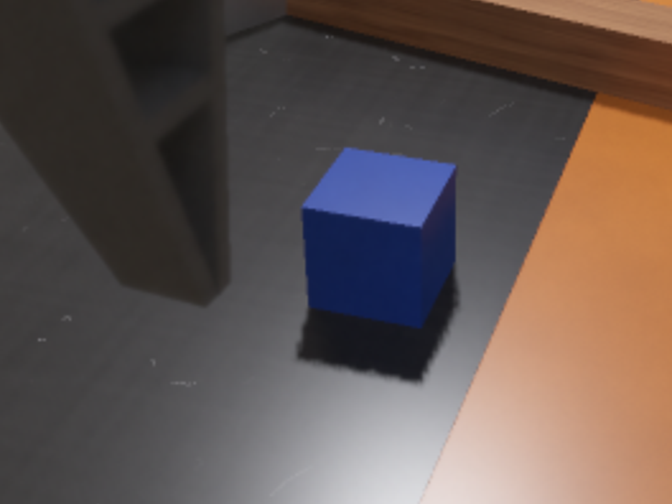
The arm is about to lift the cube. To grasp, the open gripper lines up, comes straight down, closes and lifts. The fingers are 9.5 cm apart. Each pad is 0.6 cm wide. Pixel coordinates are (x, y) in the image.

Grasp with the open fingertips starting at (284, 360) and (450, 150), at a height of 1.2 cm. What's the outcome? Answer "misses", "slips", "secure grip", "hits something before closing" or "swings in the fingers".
secure grip
